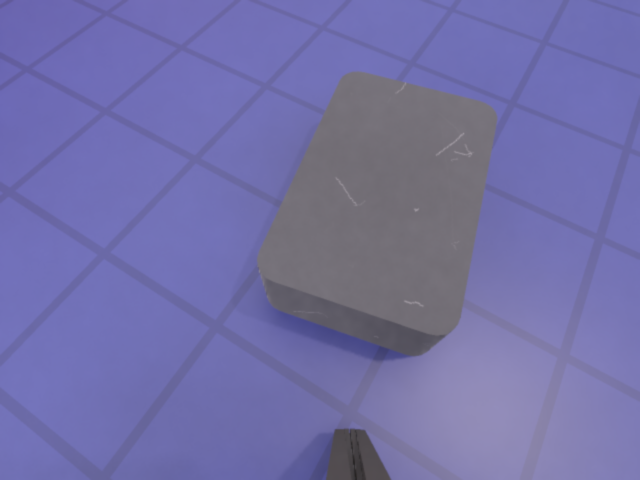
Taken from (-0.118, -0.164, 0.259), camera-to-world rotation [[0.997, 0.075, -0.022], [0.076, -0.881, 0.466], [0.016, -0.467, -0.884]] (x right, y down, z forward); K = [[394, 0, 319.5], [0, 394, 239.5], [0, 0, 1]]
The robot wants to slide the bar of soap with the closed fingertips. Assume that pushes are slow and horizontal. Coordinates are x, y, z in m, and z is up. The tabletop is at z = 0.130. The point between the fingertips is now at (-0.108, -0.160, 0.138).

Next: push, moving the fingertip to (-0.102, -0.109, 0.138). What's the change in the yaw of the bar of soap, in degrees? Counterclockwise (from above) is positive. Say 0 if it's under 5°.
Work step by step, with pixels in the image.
The push goes from (349, 434) to (373, 268).
In the image, it goes mostly up.
The center of mass is at (383, 201). Projected to the push's height, it's at (381, 210).
The push's line passes through the center of mass.
Pushing up, through the center of mass, slides it with almost no turn.
Answer: 0

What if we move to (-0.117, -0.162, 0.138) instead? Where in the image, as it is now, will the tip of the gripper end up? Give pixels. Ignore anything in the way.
(316, 440)
